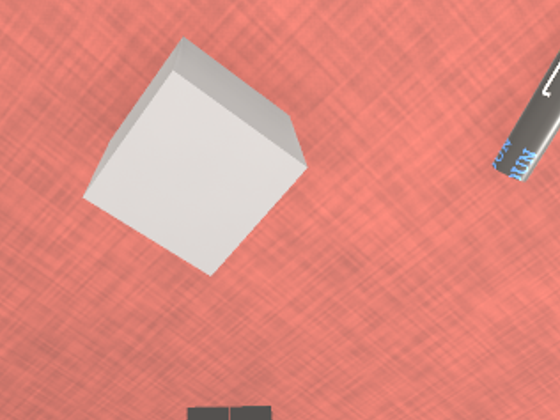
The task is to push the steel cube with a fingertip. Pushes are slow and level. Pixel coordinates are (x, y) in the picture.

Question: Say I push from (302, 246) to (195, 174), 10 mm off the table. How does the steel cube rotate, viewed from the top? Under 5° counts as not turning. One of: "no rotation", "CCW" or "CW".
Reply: CW
